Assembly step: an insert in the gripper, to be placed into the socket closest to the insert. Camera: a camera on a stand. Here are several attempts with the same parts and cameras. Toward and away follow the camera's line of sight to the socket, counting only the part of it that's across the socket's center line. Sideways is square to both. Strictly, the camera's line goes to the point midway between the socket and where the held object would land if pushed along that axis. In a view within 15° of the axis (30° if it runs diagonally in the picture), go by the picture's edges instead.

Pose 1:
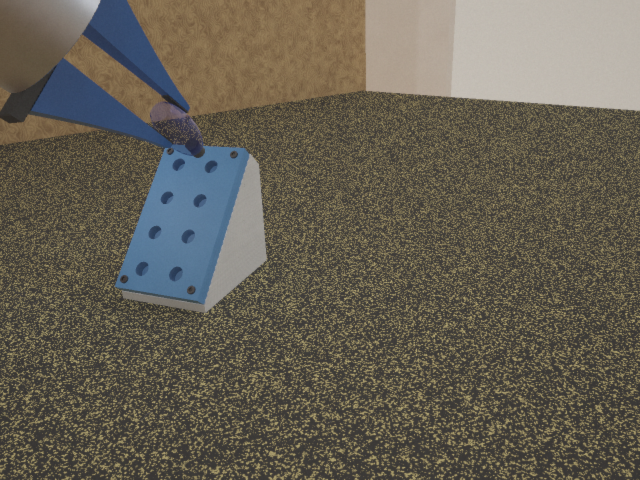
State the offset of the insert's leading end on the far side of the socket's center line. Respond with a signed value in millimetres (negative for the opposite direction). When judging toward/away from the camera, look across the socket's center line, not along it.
-1.6
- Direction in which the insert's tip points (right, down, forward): [0.29, 0.37, 0.88]

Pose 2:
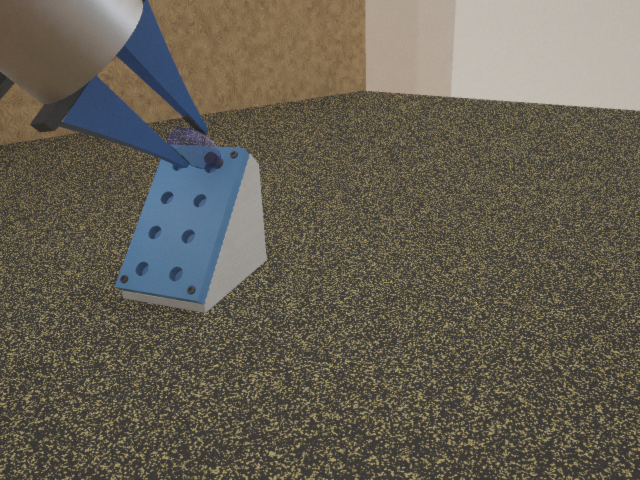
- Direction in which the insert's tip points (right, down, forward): [0.36, 0.20, 0.91]

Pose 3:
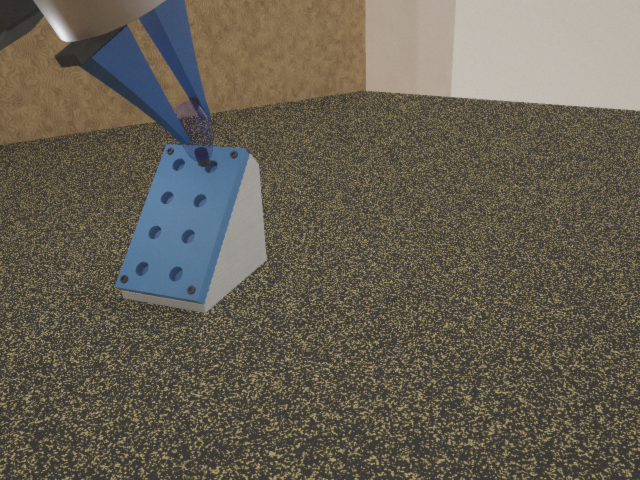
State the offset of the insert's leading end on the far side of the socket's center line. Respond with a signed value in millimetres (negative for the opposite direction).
2.5
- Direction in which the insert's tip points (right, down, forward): [0.05, 0.62, 0.78]
